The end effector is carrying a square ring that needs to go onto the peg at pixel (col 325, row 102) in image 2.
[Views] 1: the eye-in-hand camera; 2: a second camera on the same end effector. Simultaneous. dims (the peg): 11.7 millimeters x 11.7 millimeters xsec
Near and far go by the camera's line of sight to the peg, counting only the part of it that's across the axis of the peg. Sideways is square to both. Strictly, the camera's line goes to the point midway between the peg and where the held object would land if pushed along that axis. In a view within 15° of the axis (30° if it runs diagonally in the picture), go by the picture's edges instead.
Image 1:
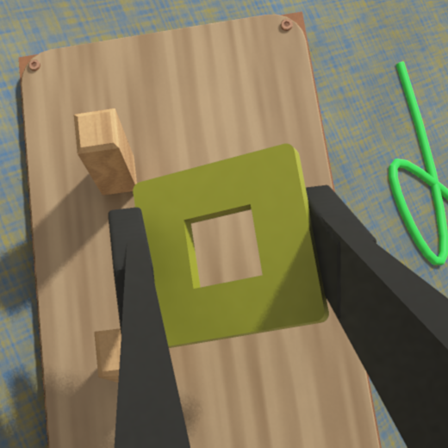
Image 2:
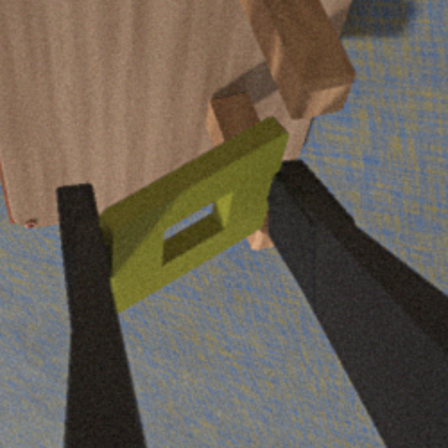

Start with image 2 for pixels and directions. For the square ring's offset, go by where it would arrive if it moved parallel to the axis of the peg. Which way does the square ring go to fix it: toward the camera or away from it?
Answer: Toward the camera, 9.8 mm.
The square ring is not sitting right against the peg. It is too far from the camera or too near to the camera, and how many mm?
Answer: Too far from the camera, by 9.8 mm.
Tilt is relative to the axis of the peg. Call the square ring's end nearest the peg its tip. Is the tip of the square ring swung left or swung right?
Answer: It's swung left.
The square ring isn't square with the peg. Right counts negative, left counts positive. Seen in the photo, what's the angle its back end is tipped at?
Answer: -17°
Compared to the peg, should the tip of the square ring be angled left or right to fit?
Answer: Right.
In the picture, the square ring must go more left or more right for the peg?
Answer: More right
